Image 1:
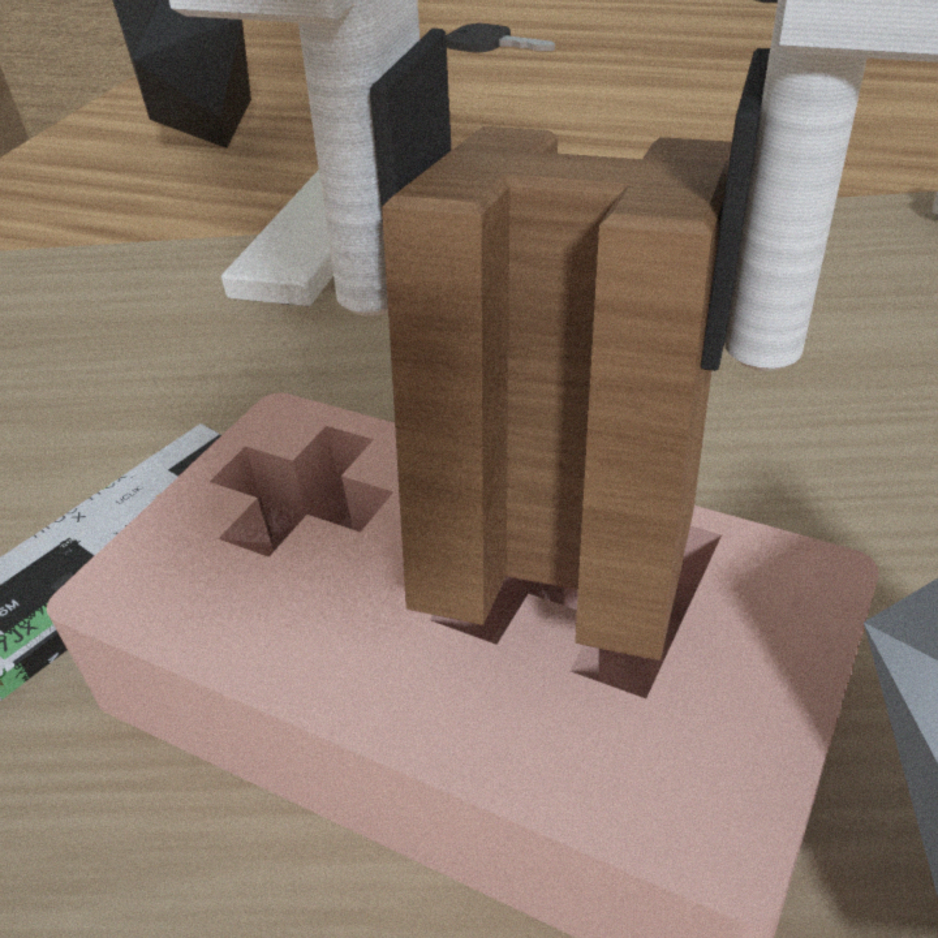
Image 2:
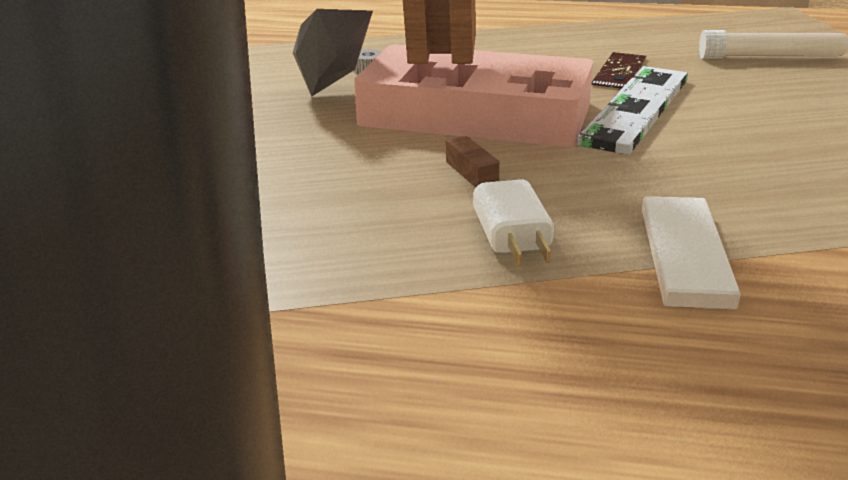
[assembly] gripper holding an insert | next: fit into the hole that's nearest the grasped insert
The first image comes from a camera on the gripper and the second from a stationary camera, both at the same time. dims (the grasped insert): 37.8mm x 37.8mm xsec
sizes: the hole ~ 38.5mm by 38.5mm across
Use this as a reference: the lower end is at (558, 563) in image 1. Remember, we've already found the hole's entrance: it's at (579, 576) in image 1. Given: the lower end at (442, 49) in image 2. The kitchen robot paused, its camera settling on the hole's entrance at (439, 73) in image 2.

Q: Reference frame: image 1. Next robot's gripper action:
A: Tilt the insert's top 3 degrees to the left and 10 degrees nearer to the camera, pivoting on its lower end. Turn it 11 degrees clockwise, as seen from its top. Move the insert 3 mm to the right and 8 mm further from the camera. Then guide it straight in.
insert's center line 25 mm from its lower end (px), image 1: (564, 427)
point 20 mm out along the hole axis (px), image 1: (578, 491)
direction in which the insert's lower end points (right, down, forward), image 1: [0.01, 0.85, 0.53]
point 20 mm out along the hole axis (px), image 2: (438, 40)
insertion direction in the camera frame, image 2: [0.02, 0.86, 0.50]
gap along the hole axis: 12 mm
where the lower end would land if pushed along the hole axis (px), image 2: (442, 68)
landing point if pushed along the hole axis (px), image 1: (560, 612)

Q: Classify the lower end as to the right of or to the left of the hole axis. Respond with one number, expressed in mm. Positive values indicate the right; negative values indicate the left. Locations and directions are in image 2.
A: 2
